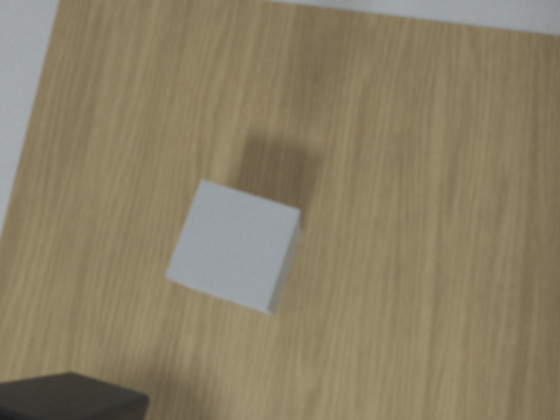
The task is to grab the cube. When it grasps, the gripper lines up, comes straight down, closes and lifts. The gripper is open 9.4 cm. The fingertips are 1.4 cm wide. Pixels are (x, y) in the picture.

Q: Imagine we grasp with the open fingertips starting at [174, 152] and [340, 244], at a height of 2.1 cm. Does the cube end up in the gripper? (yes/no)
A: no
